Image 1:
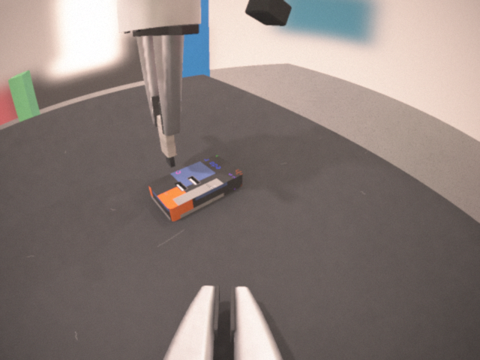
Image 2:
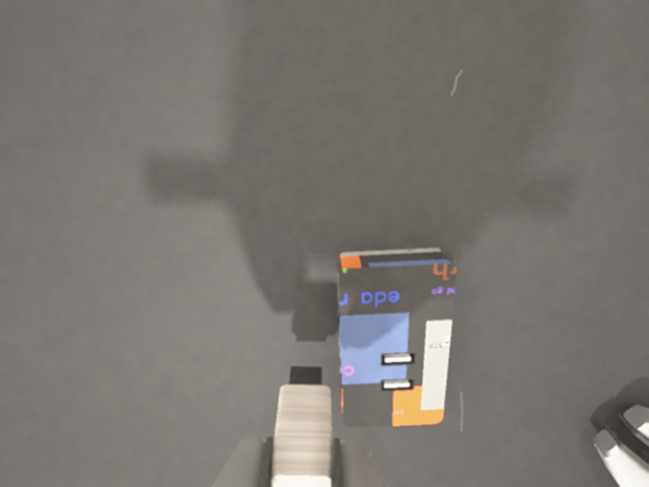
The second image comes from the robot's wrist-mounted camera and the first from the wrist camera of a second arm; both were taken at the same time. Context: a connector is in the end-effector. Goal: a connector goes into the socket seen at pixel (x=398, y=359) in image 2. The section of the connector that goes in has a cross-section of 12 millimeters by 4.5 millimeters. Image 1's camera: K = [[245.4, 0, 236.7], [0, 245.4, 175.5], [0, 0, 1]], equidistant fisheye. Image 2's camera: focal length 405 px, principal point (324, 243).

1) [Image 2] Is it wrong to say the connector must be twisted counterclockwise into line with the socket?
No
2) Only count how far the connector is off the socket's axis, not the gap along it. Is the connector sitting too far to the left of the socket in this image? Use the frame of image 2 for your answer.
Yes
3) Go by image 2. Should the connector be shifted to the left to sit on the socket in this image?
No
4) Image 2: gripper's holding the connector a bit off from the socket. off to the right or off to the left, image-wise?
to the left
